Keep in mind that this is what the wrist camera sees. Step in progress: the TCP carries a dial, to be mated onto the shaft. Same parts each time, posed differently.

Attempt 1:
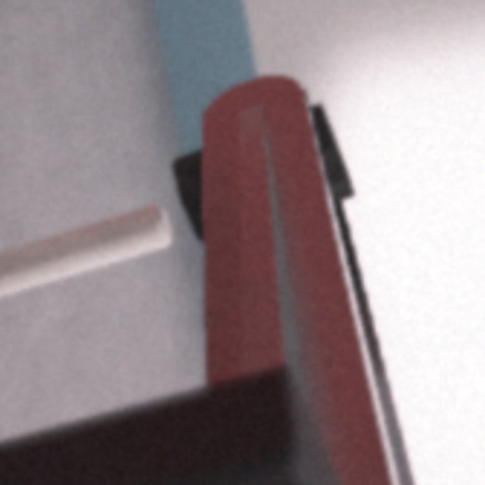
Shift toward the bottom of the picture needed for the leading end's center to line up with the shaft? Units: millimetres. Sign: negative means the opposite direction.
1.7

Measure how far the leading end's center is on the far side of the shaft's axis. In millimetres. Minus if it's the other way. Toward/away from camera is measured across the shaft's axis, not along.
-4.0

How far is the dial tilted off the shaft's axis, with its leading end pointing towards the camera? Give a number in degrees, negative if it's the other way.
0.4

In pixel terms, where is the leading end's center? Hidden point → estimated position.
[190, 203]

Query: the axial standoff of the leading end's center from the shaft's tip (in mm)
5.1

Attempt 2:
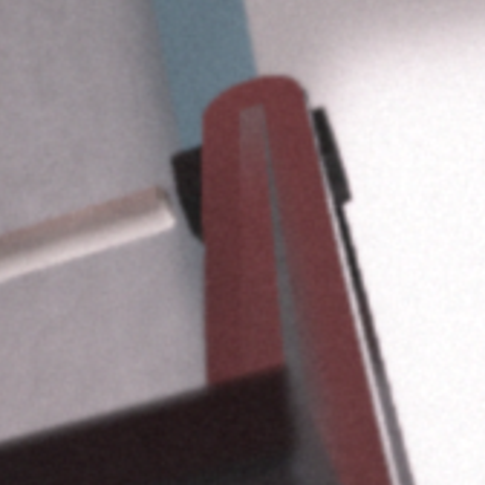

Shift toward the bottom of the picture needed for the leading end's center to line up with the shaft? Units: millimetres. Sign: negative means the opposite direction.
0.0

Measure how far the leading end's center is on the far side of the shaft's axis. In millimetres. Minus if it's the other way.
0.0

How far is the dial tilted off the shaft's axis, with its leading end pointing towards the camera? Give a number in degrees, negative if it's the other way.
0.0

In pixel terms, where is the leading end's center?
[187, 199]

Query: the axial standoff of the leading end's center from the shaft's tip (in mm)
2.7

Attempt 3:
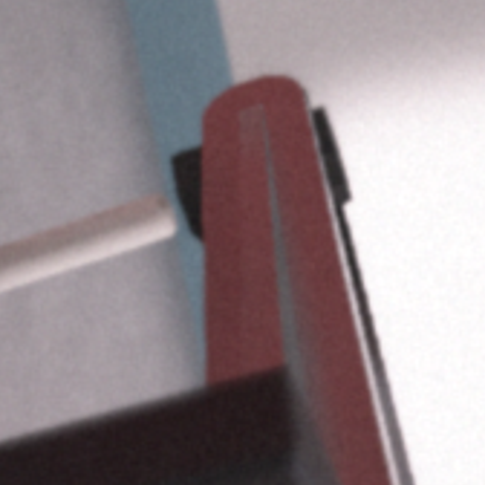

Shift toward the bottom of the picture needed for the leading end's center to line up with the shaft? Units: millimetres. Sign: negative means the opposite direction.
0.9

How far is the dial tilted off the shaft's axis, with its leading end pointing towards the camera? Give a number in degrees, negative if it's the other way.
-1.6

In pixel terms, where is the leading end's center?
[187, 199]

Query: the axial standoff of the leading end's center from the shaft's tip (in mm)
3.1

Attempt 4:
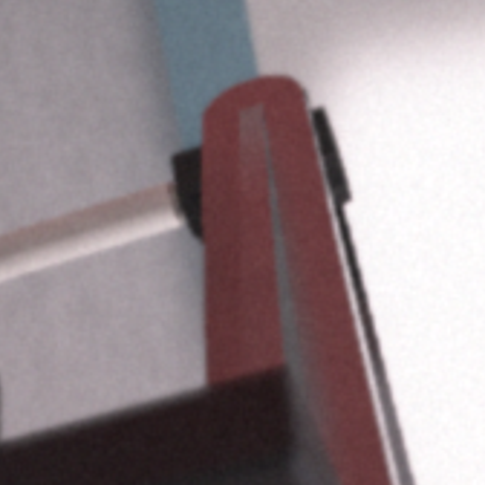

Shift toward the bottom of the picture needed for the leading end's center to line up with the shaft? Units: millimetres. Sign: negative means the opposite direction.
0.0

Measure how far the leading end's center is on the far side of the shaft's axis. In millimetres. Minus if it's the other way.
0.0

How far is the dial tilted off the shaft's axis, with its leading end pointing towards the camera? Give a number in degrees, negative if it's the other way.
0.0

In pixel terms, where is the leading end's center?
[187, 199]

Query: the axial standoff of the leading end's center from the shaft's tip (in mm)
1.0

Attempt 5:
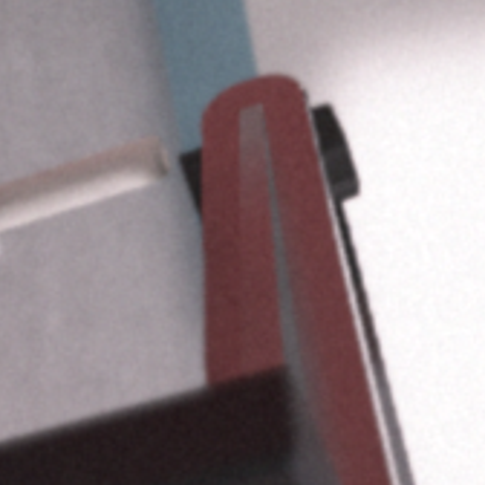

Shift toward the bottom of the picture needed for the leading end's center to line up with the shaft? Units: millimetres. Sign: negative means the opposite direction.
-7.5

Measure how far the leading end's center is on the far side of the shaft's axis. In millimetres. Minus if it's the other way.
-3.0

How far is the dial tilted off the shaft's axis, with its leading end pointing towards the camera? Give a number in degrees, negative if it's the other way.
10.2

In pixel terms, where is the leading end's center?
[193, 201]

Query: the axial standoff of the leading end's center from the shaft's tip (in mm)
2.6

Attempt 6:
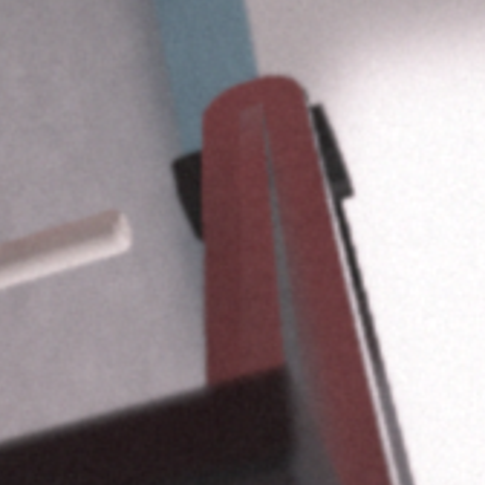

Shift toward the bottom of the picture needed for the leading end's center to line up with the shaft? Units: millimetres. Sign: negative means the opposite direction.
0.6

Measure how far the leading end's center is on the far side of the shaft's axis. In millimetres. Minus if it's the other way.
-3.9

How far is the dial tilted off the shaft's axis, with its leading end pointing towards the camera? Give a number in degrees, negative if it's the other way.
-0.1

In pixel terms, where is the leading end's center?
[190, 203]

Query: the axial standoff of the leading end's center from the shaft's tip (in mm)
11.3

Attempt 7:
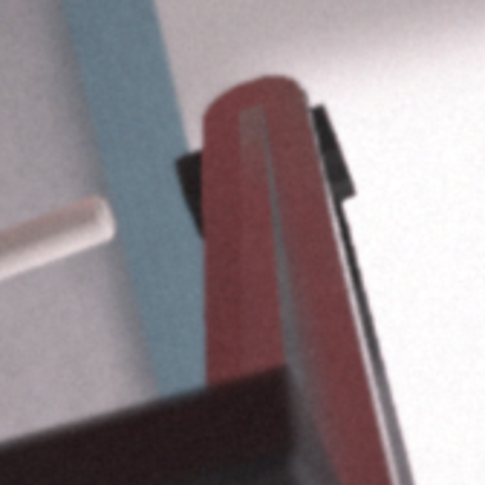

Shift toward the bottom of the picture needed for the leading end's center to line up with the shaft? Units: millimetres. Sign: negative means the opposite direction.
-2.6

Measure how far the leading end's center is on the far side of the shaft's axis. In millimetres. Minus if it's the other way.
2.3

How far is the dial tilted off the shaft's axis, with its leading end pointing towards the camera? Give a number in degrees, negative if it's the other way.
0.0

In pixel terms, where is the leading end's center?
[191, 203]

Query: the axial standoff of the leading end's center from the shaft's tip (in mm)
11.4

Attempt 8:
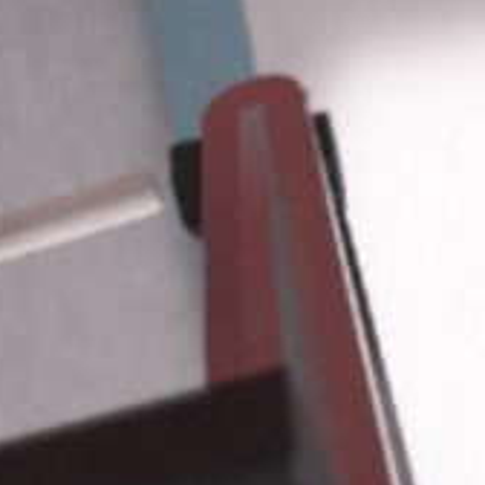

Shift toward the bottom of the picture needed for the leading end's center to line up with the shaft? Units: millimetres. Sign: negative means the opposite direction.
-1.4

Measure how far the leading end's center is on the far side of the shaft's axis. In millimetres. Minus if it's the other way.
1.0

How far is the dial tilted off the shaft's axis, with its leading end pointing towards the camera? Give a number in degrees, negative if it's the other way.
-1.2

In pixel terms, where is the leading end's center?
[182, 190]

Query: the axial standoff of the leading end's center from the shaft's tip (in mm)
3.4
